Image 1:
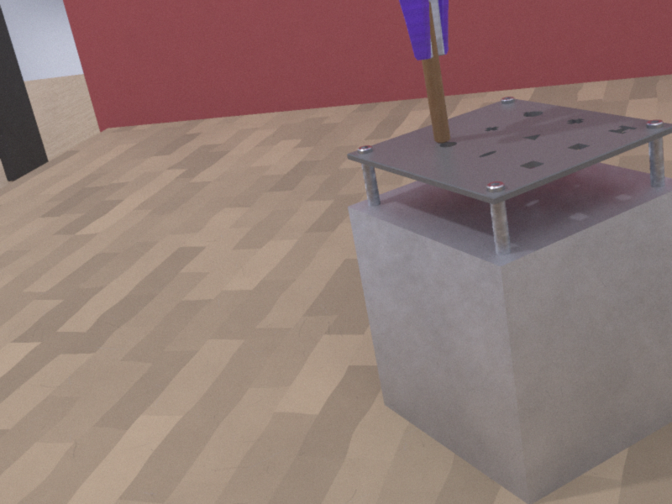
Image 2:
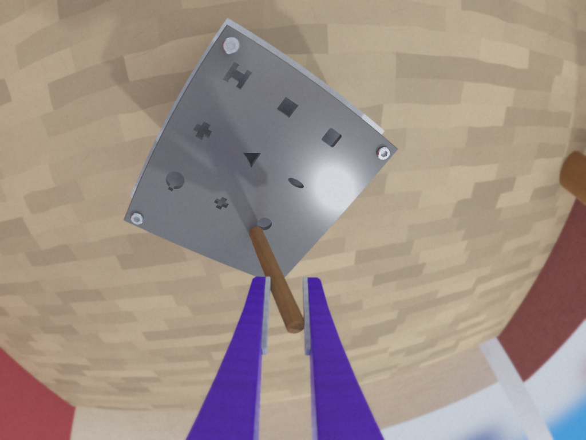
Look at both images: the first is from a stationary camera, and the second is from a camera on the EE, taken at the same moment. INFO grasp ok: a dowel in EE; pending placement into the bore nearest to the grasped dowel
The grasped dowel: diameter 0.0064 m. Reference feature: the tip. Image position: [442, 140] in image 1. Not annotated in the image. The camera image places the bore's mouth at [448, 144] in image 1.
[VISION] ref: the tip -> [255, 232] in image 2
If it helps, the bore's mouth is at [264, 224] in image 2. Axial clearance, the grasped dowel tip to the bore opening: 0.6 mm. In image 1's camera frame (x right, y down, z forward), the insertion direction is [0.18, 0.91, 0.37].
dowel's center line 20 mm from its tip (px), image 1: [435, 93]
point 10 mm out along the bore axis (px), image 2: [266, 238]

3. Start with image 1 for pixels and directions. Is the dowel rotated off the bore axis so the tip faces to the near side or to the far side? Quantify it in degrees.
9.8 degrees to the far side

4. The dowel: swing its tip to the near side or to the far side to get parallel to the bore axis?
near side

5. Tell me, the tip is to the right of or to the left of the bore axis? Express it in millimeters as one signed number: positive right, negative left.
-2.0

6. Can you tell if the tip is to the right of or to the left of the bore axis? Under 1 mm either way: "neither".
left

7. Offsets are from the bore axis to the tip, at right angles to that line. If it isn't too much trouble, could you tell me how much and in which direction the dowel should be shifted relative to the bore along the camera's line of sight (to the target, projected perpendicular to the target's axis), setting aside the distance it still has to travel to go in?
5.1 mm toward the camera

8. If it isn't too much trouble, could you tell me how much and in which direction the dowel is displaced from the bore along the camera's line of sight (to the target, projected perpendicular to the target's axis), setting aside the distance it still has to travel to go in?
5.1 mm away from the camera
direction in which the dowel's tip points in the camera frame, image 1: [0.20, 0.83, 0.52]
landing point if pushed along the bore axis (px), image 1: [442, 141]
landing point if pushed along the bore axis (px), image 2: [255, 231]
